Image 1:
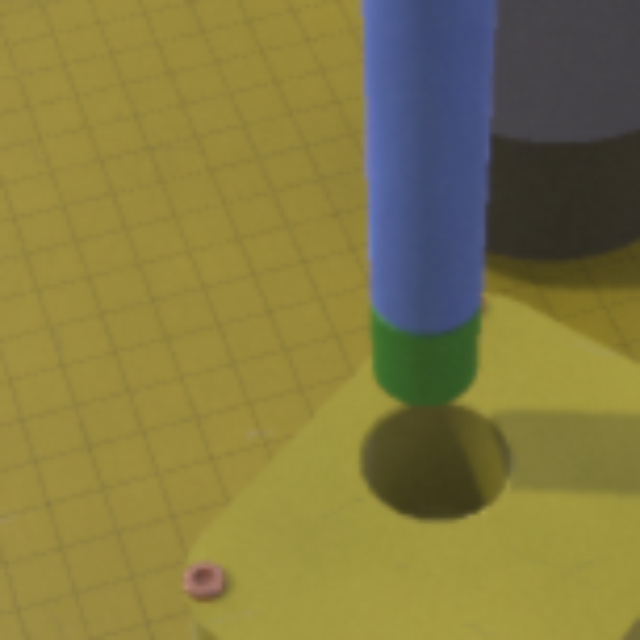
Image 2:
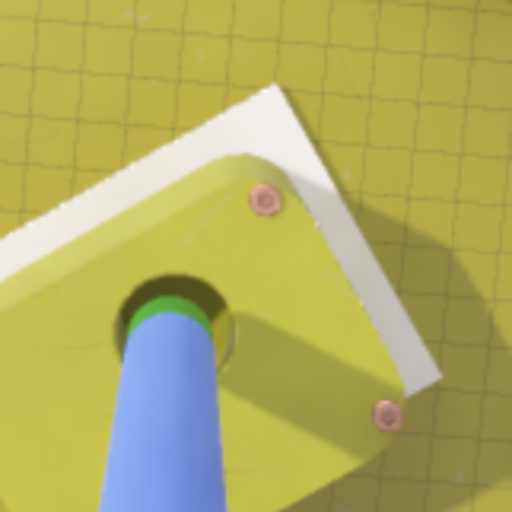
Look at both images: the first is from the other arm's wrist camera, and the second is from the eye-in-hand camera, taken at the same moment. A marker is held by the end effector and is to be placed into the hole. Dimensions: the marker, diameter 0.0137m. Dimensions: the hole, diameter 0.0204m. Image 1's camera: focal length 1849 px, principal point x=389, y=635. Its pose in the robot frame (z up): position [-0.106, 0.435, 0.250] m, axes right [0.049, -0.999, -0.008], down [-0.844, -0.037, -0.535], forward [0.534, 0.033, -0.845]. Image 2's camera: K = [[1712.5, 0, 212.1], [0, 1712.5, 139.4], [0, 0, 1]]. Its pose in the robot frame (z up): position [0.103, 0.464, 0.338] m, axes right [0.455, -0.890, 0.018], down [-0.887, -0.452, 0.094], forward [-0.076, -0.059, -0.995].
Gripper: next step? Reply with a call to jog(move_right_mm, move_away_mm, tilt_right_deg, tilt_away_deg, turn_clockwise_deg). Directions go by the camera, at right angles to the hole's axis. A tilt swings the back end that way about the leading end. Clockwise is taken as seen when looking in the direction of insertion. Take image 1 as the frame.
jog(1.9, -2.2, 0, 0, 0)
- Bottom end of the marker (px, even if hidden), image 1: x=425, y=370
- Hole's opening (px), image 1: x=437, y=458
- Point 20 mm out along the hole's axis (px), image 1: x=439, y=361
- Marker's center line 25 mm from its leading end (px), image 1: x=426, y=231
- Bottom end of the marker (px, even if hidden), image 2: x=170, y=337
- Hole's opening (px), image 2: x=175, y=334
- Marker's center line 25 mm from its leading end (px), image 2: x=169, y=373
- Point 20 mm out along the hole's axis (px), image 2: x=175, y=360
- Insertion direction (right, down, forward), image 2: [-0.02, -0.09, 1.00]
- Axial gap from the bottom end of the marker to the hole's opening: 16 mm
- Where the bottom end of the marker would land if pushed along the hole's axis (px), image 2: x=171, y=318
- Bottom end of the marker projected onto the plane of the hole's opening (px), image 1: x=424, y=445
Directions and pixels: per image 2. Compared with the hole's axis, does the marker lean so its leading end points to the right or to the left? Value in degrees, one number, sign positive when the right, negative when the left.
+0.1
